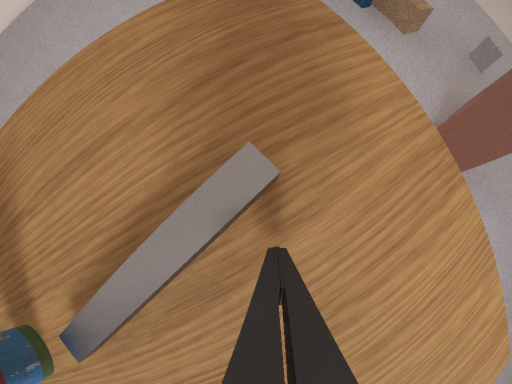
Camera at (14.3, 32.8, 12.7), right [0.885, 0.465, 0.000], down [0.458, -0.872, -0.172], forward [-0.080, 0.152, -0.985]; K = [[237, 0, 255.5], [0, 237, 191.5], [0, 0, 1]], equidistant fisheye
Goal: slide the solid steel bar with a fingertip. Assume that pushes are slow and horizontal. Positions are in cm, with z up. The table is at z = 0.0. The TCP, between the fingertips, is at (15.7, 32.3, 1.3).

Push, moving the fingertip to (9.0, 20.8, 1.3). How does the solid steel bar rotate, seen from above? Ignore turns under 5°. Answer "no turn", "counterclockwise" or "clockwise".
no turn
